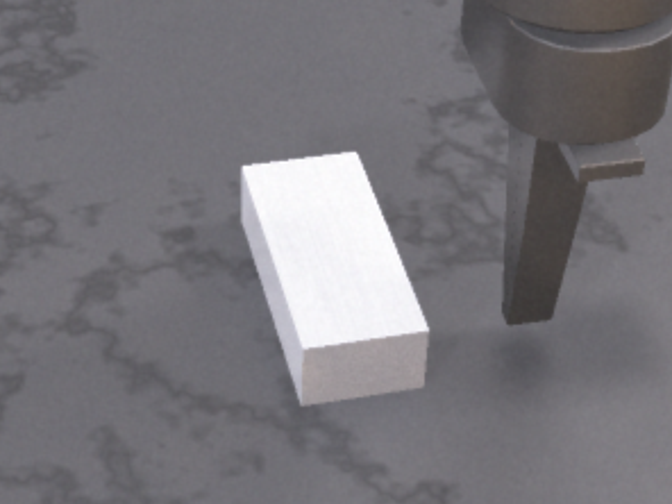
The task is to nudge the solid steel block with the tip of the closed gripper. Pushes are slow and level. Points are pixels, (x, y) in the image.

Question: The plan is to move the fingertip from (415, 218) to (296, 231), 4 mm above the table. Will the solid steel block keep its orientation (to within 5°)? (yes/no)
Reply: no
